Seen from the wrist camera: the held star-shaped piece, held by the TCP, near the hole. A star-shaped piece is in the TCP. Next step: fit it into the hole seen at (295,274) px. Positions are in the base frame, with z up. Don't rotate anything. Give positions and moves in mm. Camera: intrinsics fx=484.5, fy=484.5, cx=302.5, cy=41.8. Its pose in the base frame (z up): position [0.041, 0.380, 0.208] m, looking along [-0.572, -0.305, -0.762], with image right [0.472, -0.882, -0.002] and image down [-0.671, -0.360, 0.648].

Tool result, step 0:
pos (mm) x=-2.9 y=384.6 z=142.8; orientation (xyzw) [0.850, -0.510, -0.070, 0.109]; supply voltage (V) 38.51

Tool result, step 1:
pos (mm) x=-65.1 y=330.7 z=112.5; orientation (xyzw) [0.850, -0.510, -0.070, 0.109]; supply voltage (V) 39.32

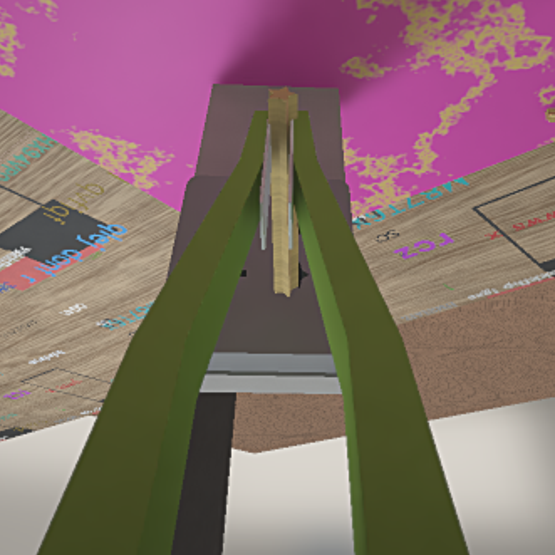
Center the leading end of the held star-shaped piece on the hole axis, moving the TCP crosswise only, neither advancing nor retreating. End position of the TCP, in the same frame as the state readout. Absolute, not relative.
x=-63.4 y=327.1 z=101.5
